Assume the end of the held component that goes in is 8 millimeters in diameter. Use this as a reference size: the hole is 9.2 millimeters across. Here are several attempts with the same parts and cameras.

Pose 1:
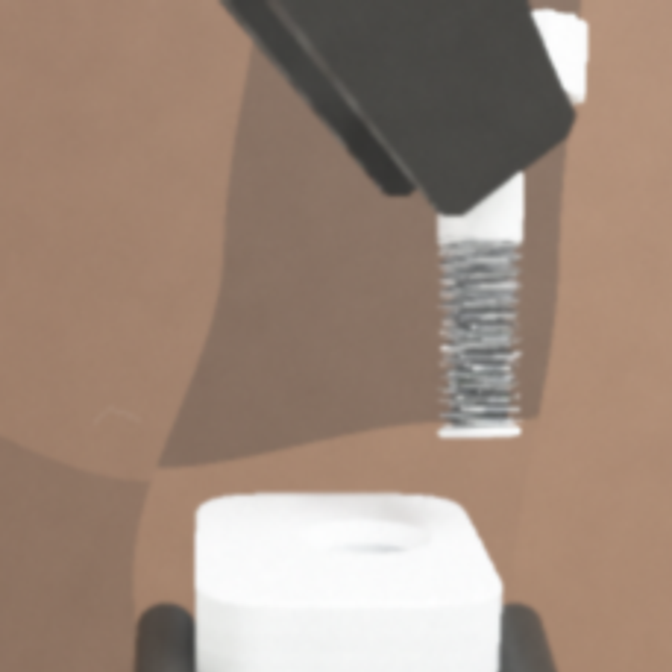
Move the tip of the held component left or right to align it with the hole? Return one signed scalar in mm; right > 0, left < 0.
-10

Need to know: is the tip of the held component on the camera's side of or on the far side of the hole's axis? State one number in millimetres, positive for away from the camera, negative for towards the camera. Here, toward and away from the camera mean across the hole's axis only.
5

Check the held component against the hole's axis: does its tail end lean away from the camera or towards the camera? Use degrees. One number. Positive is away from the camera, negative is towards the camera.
12

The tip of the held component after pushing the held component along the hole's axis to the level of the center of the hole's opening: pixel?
(475,528)

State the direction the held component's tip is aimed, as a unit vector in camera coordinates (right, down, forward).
[0.01, 0.99, 0.13]

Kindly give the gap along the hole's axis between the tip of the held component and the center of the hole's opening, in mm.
9

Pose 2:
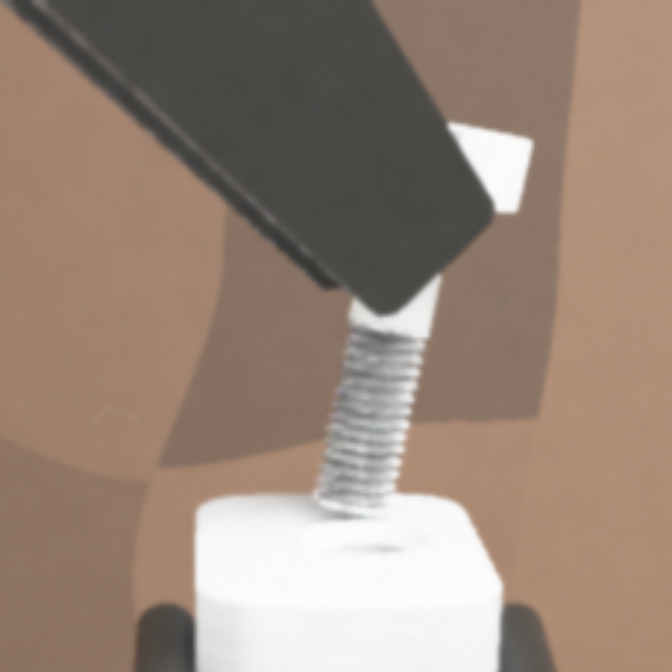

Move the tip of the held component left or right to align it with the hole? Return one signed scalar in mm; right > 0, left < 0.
2

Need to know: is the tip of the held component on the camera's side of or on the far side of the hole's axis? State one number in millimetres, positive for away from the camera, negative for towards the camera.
10

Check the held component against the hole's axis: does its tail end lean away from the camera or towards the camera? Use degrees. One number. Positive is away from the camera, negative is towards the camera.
2

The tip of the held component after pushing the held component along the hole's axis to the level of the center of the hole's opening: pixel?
(350,512)

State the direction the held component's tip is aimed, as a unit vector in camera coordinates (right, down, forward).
[-0.18, 0.94, 0.30]

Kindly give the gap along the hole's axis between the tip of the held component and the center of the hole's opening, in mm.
1

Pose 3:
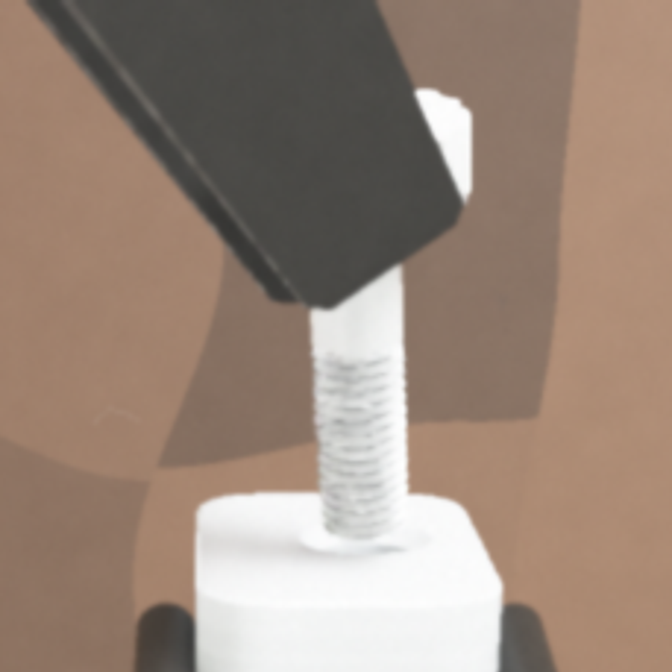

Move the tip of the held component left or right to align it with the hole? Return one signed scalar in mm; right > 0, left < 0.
0

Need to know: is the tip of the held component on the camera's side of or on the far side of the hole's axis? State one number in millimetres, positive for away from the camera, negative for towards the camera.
-7

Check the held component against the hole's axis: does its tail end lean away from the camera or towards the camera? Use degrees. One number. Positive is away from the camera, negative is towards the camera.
-14

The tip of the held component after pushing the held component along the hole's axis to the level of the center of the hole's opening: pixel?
(362,556)

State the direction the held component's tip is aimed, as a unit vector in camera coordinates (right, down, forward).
[0.07, 0.83, 0.55]

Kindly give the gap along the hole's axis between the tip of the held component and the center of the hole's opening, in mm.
3

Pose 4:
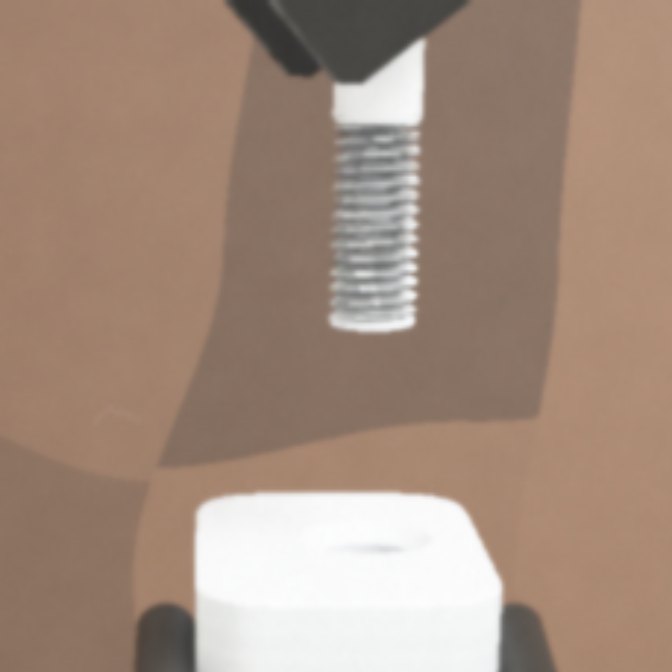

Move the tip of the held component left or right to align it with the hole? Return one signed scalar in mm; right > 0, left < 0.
0

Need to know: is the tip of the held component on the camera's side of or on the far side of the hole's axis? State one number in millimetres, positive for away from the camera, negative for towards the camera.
0

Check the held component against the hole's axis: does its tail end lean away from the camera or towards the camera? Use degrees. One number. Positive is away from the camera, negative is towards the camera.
0

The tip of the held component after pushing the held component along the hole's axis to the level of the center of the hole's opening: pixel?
(366,537)

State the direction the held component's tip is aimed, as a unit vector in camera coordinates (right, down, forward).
[0.00, 0.94, 0.33]

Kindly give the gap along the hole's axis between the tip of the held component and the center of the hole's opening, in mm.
20

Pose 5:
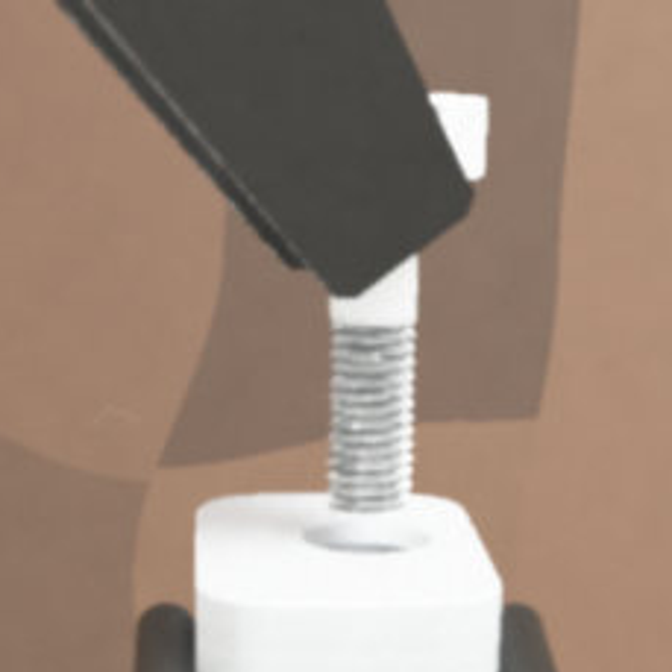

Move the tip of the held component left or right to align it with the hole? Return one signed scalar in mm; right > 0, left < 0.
0

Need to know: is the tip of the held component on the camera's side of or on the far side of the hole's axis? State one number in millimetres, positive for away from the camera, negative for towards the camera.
-1

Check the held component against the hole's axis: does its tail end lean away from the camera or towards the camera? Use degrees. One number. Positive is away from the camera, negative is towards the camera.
0

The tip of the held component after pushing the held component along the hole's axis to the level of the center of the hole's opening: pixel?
(367,538)

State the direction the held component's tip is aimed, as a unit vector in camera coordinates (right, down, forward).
[0.00, 0.94, 0.33]

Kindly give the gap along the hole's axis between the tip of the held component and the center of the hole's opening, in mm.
3
